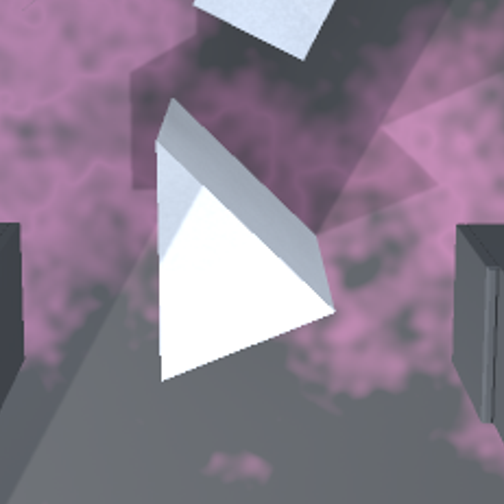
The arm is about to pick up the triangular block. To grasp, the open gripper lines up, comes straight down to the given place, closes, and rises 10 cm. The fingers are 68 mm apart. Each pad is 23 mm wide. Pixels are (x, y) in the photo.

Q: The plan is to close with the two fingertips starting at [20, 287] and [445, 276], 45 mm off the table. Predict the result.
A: The fingers miss it, and close on air.
